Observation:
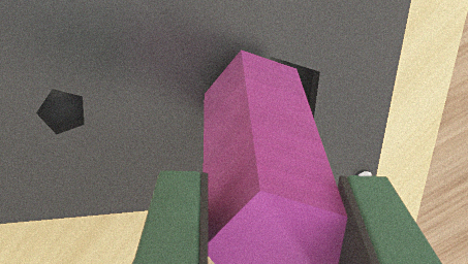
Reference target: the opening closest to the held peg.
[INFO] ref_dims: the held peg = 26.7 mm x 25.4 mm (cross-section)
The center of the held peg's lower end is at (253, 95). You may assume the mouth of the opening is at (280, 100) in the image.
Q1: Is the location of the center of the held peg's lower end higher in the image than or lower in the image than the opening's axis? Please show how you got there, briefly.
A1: Leading end at (253, 95), opening at (280, 100)
Gap along the axis ≈ 9.2 mm
Pushed straight in, it lands at (243, 85)
Its miss has a component of 18.0 px toward the top of the picture
Scale that way ≈ 3.14 px/mm
Offset = 18.0 / 3.14 = 5.7 mm
Answer: Higher
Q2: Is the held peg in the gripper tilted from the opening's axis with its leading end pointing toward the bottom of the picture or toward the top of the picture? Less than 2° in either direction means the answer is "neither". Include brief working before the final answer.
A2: Leading end at (253, 95)
50 mm back along its center line: (268, 192)
If it were straight, that would be at (328, 173)
The difference has a component of 17.4 px toward the bottom of the picture
At about 4.19 px/mm, that's 17.4 / 4.19 = 4.2 mm
Its back end leans asin(4.2 / 50) = 5° that way, so its leading end points toward the top of the picture
Answer: Up
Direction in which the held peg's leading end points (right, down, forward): [0.03, -0.54, 0.84]
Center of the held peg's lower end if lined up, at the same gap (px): (291, 110)
